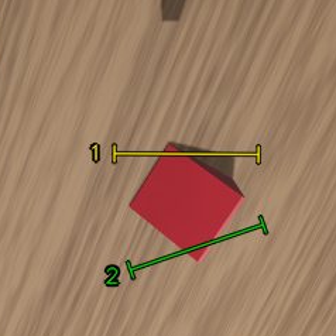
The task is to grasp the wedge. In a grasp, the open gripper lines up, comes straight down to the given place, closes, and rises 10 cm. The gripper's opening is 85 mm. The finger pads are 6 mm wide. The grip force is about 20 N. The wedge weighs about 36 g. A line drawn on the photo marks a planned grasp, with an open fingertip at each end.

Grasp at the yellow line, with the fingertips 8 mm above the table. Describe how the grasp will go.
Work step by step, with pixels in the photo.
Open fingertips: [114, 153] and [258, 154]
Way in: clear.
The fingers overlap it by 5 mm from their tips.
They meet a corner or a slope.
That's too steep for friction to hold.
Answer: It slips out of the fingers as they lift.
